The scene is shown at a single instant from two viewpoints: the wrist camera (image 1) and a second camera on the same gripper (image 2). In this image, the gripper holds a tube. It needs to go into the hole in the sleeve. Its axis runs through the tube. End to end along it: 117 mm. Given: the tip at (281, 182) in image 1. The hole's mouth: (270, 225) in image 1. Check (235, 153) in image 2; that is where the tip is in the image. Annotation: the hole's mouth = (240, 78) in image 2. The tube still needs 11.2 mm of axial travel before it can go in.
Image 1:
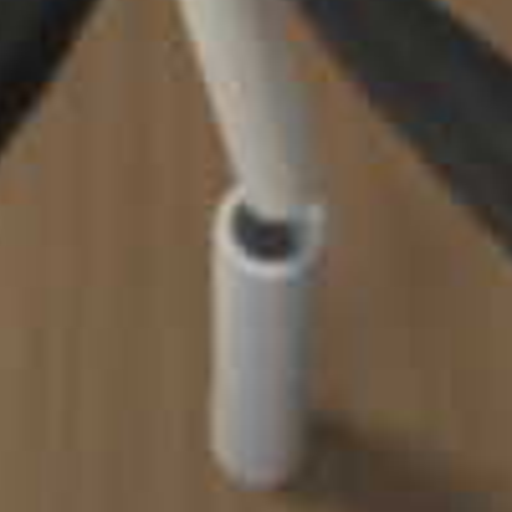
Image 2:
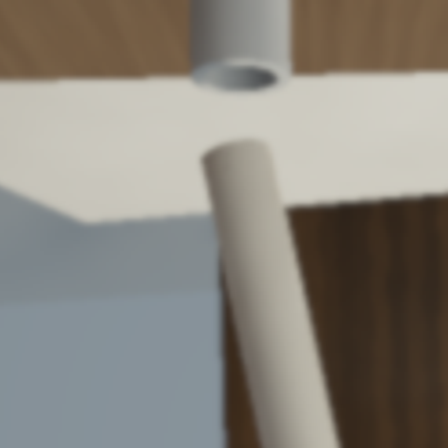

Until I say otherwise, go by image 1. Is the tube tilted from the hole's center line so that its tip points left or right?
right
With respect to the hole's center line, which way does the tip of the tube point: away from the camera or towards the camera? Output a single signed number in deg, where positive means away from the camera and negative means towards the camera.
6
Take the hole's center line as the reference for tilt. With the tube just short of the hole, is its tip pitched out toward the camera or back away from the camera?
Back away from the camera
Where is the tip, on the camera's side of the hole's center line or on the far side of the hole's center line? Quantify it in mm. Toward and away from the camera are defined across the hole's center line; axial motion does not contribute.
1.0 mm to the camera's side
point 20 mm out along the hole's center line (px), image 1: (275, 132)
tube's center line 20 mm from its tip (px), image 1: (256, 96)
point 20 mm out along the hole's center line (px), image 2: (244, 216)
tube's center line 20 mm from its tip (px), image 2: (265, 288)
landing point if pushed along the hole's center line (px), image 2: (233, 75)
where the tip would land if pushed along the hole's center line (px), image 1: (278, 233)
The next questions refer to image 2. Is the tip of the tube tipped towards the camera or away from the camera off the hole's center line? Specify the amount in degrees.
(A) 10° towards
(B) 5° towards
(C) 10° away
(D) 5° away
D
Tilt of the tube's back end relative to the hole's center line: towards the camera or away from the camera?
towards
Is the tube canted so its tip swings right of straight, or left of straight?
Left
